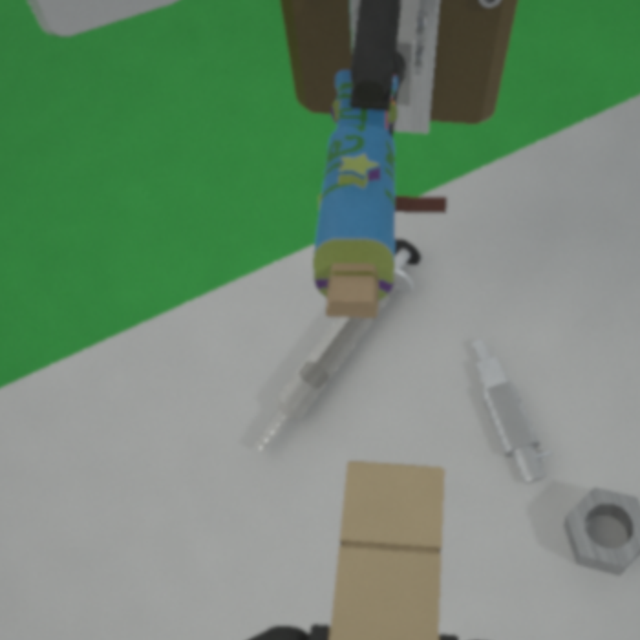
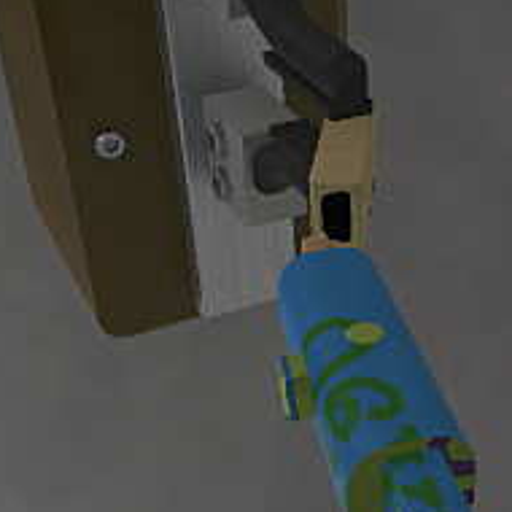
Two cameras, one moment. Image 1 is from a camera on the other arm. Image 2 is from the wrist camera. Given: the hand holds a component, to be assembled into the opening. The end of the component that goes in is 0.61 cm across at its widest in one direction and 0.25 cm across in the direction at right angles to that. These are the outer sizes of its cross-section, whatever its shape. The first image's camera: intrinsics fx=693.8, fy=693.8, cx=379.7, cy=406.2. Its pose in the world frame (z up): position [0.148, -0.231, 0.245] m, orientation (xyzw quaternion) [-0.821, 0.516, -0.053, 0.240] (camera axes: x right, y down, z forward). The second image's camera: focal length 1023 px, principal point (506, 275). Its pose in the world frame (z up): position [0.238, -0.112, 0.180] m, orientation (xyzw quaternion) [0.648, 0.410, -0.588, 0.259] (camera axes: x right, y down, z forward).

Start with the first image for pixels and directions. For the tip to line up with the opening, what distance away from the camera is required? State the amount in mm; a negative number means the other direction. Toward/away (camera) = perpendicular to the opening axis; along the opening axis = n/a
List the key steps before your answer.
The first image: tip at (351, 309), opening at (395, 472)
The second image: tip at (314, 259), opening at (336, 217)
Let g be the gap along the axis, d the offset away from the first image's camera, and s the offset to the right in the first image
s ≈ -6.3 mm
In the first image it looks 18.0 mm out along the axis: 0.94 g - 0.33 d - 0.02 s = 18.0
In the second image it looks -1.3 mm across the axis (right is positive): 0.97 d + 0.25 s = -1.3
Solving: g = 19.1 mm, d = 0.3 mm
=> -0.3
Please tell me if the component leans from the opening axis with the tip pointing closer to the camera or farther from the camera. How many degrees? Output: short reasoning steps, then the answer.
Tip at (351, 309)
30 mm back along its center line: (360, 175)
If it were straight, that would be at (372, 116)
The difference has a component of 51.5 px farther from the camera
At about 5.49 px/mm, that's 51.5 / 5.49 = 9.4 mm
Its tail end leans asin(9.4 / 30) = 18° that way, so its tip points closer to the camera
=> 18° closer
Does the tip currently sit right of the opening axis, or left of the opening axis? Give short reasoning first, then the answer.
Tip at (351, 309), opening at (395, 472)
Gap along the axis ≈ 19.1 mm
Pushed straight in, it lands at (334, 467)
Its miss has a component of 61.4 px left
Scale that way ≈ 9.8 px/mm
Offset = 61.4 / 9.8 = 6.3 mm
=> Left
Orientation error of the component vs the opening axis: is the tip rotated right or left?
Right
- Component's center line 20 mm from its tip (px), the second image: (361, 372)
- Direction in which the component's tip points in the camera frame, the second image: [-0.35, -0.48, 0.80]
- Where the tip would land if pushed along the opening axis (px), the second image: (334, 169)
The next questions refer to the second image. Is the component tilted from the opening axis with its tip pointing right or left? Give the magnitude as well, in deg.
17° left
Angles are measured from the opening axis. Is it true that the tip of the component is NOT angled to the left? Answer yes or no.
no
